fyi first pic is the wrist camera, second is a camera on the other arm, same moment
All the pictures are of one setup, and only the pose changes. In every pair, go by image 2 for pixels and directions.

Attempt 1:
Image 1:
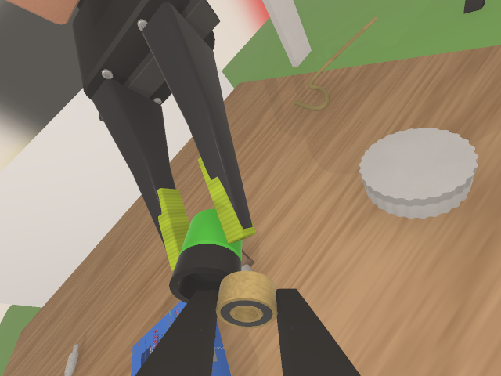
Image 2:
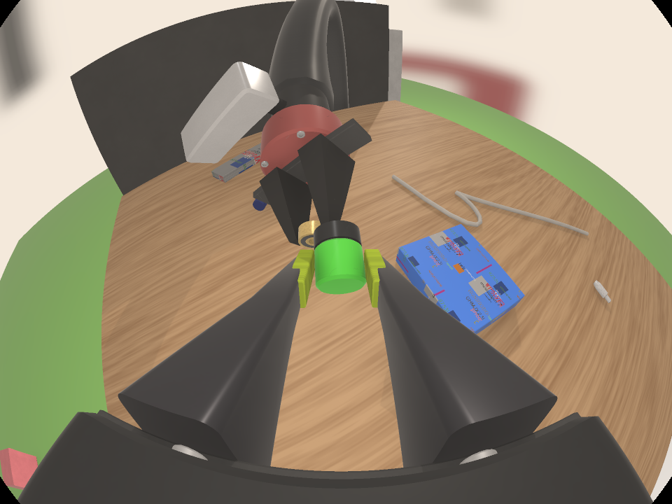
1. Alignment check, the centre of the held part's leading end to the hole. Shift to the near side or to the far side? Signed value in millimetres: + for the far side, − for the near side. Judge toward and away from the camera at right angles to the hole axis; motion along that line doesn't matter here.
-8.2
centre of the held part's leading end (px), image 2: [314, 241]
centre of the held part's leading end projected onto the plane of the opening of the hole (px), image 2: [314, 242]
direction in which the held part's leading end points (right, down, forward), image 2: [0.04, 0.90, -0.42]

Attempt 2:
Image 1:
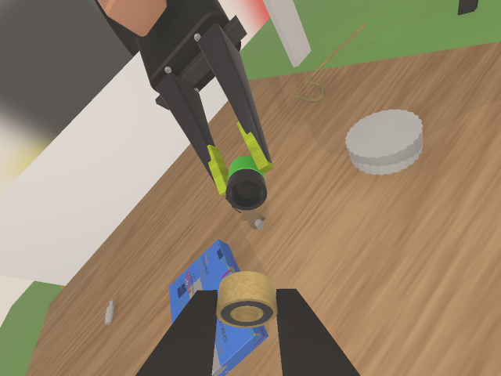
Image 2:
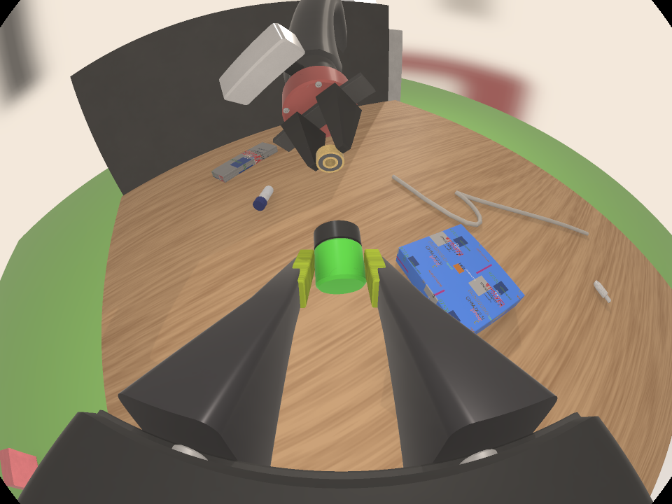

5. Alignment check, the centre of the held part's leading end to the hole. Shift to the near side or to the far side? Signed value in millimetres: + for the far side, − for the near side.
0.0
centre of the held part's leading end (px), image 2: [330, 162]
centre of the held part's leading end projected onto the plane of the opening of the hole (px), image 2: [336, 233]
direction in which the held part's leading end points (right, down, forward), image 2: [0.07, 0.88, -0.47]
